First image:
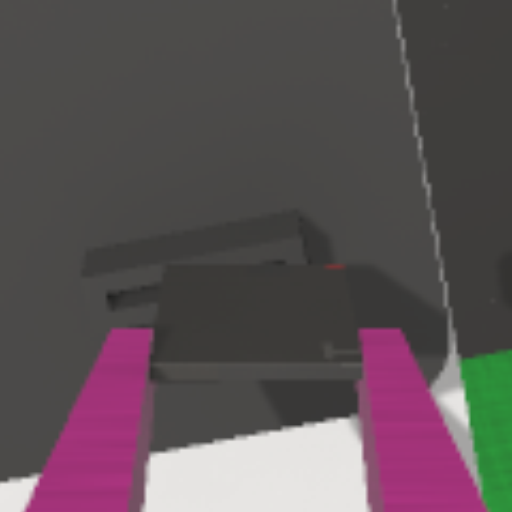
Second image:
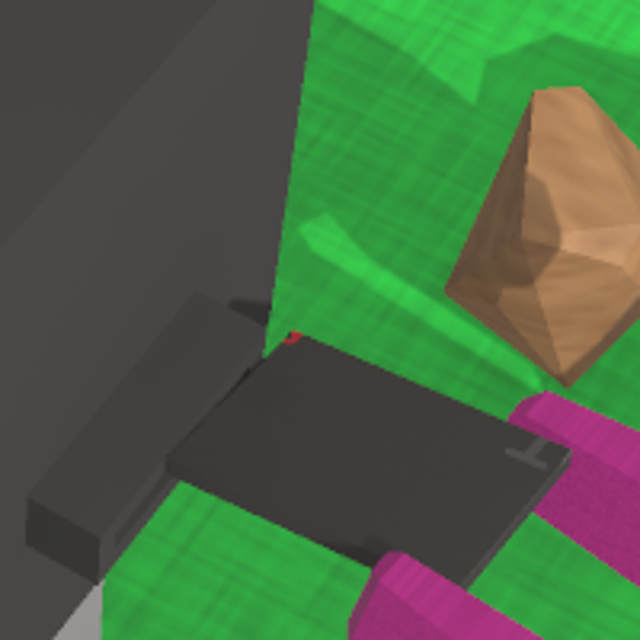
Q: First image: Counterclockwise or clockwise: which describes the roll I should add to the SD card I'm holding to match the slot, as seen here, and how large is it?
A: Counterclockwise, 11.2°.
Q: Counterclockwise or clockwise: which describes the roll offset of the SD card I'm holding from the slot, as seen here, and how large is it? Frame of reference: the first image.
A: Clockwise, 11.2°.
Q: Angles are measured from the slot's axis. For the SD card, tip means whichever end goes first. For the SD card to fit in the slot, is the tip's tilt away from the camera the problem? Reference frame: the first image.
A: Yes
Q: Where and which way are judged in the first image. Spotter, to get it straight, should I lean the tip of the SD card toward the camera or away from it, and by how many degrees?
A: Toward the camera, 6.7°
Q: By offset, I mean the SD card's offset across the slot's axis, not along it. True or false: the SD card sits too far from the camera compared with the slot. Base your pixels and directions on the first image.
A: False
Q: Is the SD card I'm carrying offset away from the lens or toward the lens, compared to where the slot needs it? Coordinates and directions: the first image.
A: It's offset toward the lens.
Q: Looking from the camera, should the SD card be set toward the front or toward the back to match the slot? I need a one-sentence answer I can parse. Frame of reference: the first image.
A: It should be set toward the back.
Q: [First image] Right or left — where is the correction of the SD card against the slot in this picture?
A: Left
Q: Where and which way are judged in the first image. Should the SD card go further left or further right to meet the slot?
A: left
